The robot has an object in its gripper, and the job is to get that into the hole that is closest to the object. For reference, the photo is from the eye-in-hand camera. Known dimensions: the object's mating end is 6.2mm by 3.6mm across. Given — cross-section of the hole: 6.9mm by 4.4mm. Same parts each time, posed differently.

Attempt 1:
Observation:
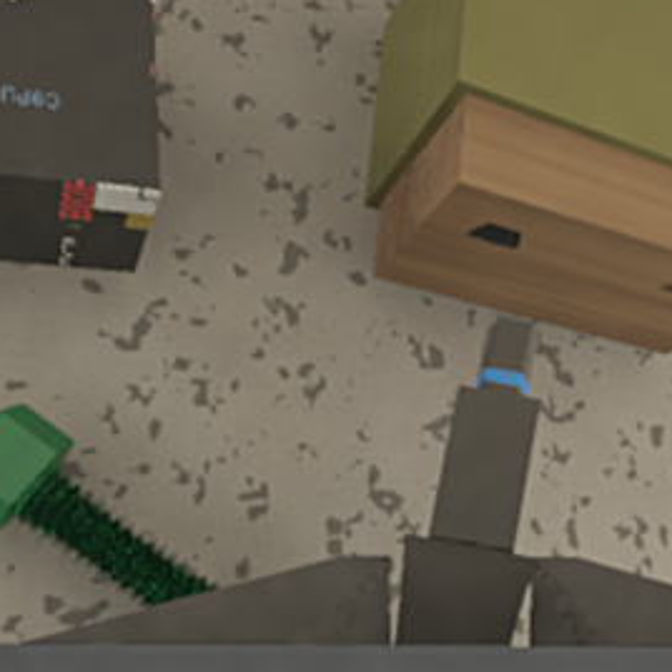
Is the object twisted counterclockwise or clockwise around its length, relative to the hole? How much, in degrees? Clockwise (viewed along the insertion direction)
Counterclockwise, 25°

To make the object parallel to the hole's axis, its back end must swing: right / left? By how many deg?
Right, 7°

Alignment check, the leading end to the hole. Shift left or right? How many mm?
Left, 3 mm

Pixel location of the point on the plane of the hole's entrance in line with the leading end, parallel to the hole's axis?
(520, 215)

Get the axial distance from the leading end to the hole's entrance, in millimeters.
14 mm

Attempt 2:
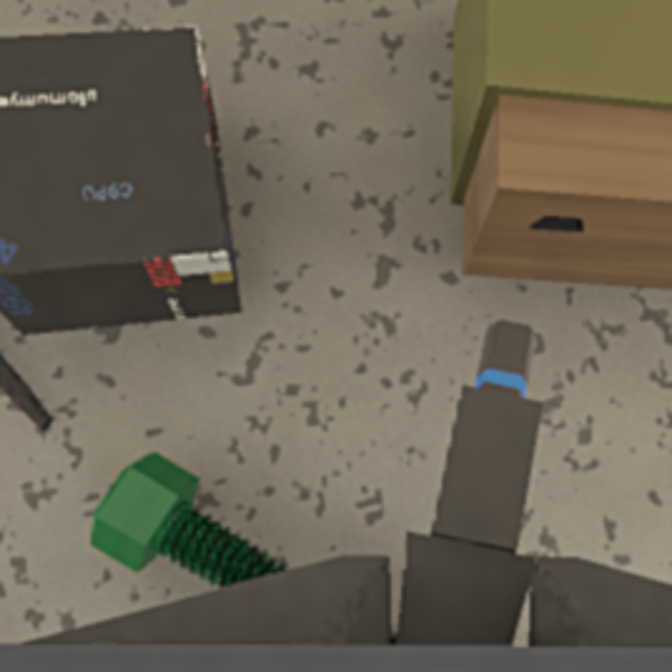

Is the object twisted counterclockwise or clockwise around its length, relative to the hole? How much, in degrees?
Counterclockwise, 3°

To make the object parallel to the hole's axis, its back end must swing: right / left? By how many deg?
Right, 9°

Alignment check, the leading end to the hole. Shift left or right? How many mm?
Right, 6 mm

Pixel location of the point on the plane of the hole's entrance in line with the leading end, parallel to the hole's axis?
(514, 206)

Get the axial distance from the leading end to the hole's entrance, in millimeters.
15 mm

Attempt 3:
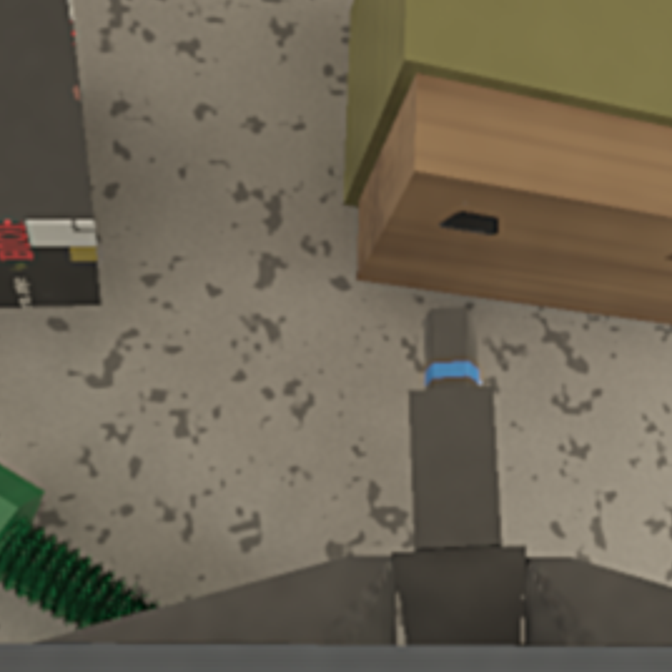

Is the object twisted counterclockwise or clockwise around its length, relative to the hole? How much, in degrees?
Counterclockwise, 21°

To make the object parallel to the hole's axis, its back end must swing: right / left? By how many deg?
Left, 3°

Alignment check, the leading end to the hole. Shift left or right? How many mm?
Right, 3 mm

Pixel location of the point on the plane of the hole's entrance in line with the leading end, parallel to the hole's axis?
(449, 226)

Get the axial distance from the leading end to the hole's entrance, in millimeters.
11 mm

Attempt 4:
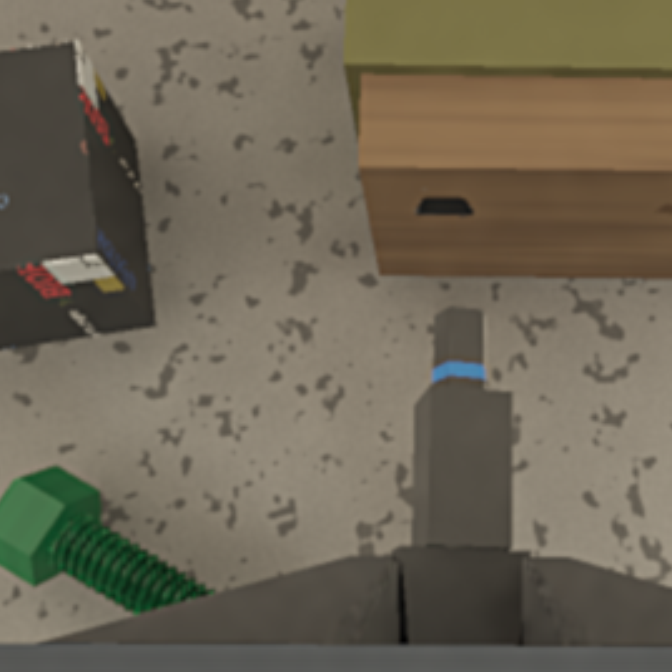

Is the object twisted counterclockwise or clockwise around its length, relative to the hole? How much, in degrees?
Clockwise, 15°

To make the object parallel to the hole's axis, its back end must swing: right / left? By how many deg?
0°

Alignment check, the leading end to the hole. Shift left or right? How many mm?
Left, 2 mm

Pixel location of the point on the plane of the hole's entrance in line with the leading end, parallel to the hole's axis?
(463, 198)

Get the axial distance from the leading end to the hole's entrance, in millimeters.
14 mm

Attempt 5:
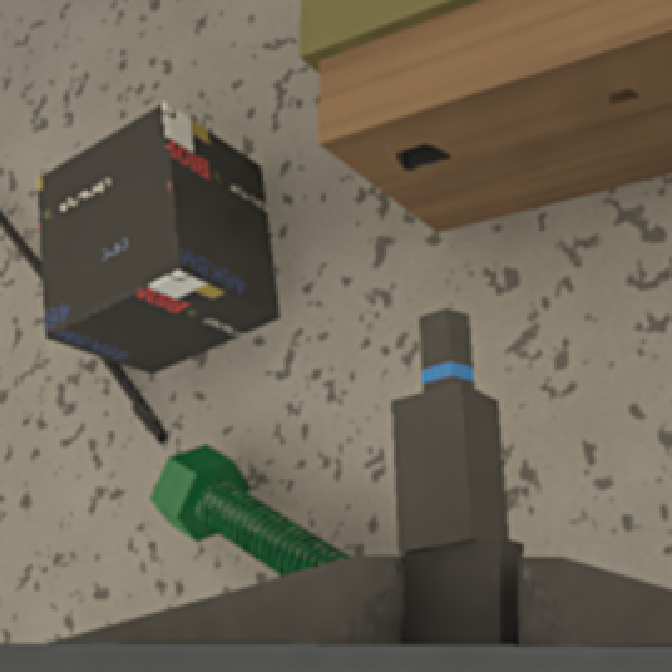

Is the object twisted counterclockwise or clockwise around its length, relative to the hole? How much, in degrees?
Counterclockwise, 3°

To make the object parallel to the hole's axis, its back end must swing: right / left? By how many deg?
Left, 3°

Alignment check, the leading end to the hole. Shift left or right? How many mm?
Left, 2 mm

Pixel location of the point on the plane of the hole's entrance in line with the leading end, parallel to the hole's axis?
(439, 127)

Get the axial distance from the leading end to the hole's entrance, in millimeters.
24 mm

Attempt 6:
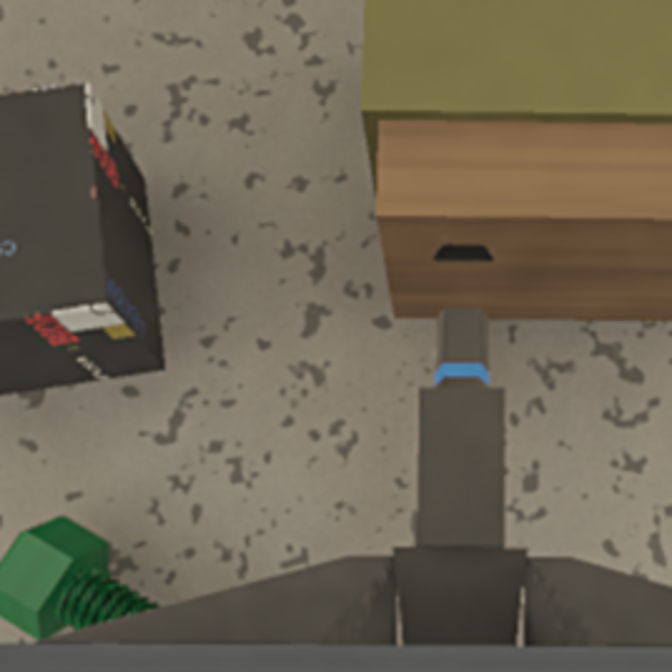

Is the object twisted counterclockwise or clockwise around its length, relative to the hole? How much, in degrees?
0°

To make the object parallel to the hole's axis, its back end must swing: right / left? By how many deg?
0°

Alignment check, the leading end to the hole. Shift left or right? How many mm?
0 mm

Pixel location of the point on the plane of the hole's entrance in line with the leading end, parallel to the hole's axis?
(463, 253)

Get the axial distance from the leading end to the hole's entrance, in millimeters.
8 mm
